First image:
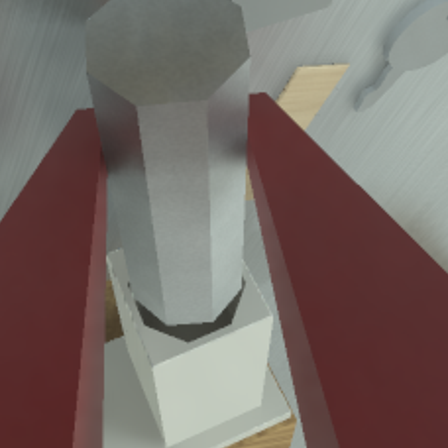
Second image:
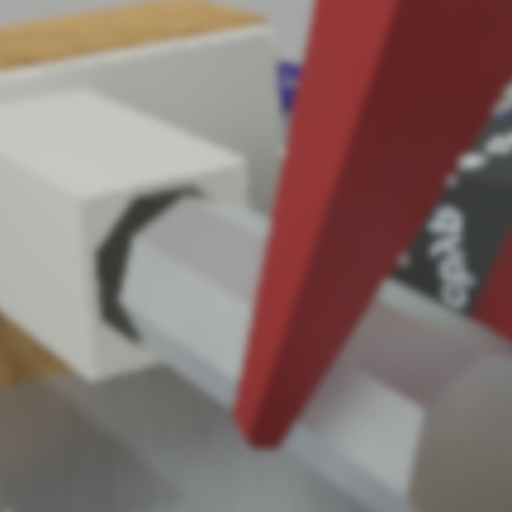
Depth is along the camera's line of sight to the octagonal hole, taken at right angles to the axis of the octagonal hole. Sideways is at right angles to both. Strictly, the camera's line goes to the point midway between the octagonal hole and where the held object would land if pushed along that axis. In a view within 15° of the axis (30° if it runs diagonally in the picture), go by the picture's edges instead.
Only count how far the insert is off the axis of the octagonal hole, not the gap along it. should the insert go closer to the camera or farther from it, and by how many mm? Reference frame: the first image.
farther from the camera, 1 mm
